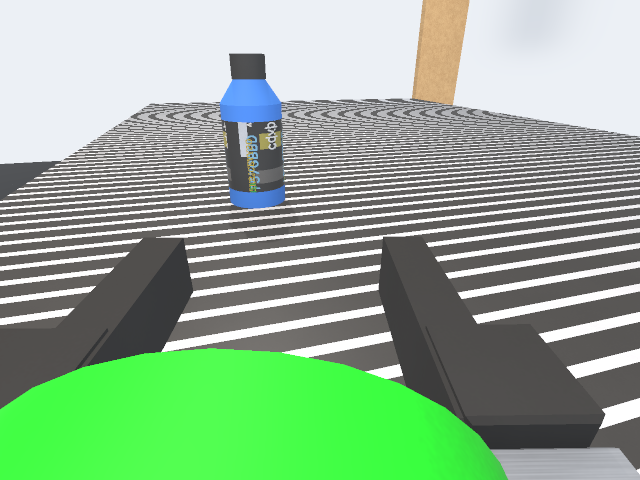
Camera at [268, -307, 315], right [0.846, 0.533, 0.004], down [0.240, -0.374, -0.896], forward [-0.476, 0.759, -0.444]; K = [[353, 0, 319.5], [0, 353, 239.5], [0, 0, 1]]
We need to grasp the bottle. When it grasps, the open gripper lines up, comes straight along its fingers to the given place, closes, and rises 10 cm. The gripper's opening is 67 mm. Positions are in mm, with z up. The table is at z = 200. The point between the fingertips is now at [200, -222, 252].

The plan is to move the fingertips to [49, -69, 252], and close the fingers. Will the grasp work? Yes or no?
Yes
